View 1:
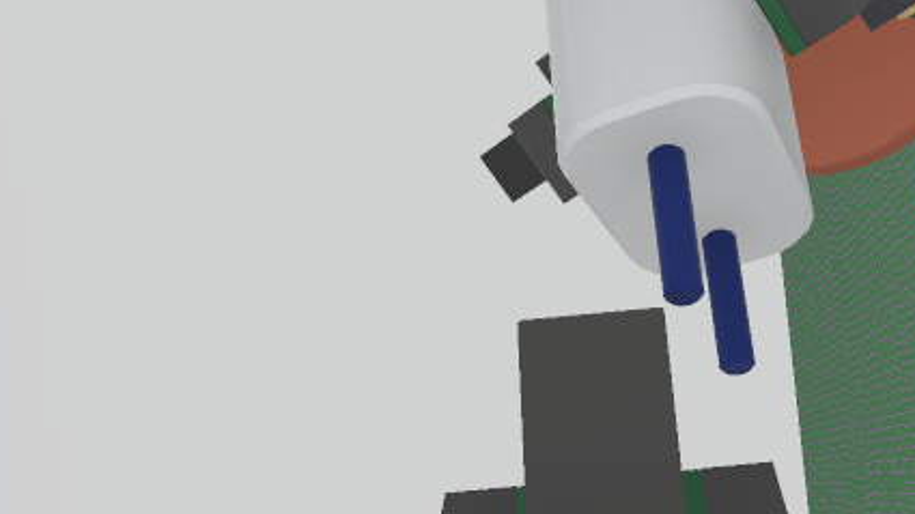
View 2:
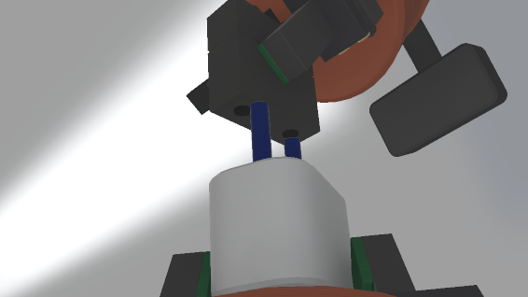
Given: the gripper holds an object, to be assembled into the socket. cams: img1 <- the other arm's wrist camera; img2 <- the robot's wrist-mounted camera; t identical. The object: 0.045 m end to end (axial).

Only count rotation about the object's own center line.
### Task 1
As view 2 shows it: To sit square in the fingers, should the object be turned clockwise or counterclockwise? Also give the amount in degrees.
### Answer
21.4° clockwise
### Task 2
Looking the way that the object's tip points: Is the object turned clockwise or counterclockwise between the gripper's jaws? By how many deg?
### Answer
21.4° counterclockwise
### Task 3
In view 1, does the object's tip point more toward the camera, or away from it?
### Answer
toward
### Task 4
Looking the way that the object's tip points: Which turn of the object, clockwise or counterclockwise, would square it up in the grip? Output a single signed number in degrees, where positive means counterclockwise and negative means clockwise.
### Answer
-21.4
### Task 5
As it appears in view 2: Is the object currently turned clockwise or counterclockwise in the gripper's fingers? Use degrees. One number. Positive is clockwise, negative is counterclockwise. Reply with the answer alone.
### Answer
-21.4
